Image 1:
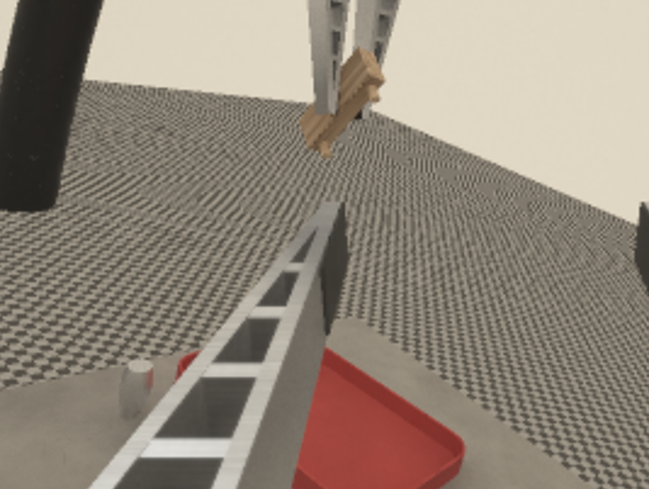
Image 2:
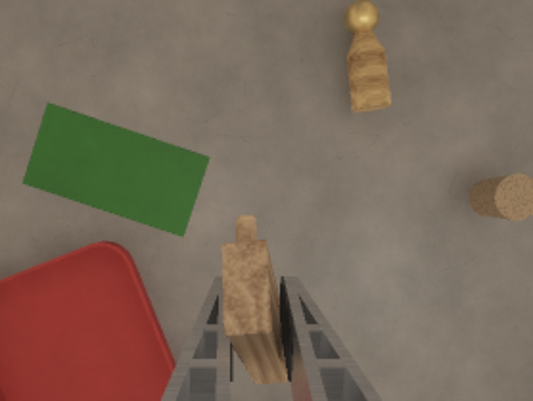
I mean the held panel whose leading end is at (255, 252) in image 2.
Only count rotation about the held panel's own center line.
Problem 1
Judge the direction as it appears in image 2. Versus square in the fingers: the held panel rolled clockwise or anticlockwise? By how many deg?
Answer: 10° anticlockwise
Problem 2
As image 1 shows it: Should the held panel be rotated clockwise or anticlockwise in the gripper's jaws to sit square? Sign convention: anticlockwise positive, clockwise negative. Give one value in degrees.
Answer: 10
